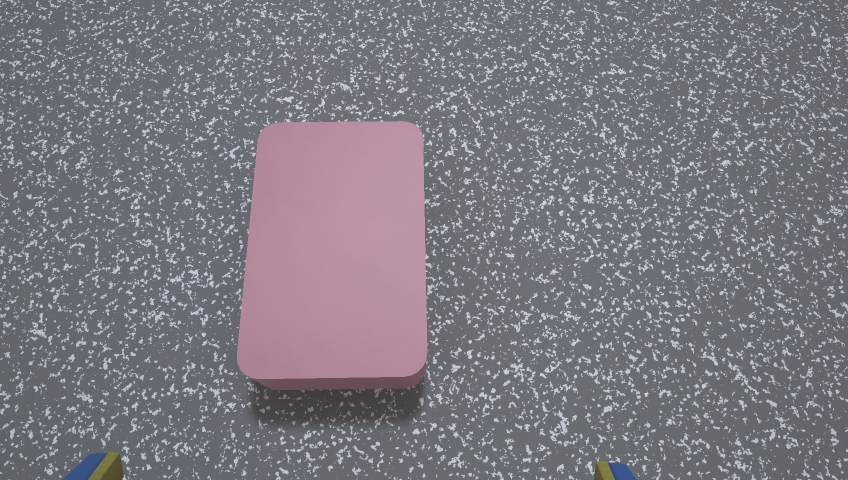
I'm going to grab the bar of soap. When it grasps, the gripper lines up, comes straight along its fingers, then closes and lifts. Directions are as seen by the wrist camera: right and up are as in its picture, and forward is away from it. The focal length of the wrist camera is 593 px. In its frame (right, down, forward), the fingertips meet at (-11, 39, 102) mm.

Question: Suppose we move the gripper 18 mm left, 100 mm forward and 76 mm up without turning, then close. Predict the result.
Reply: The fingers miss it, and close on air.

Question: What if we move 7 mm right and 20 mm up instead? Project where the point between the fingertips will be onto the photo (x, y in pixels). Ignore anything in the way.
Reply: (401, 352)

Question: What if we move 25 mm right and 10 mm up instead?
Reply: (502, 412)

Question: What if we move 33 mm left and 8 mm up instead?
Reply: (169, 421)
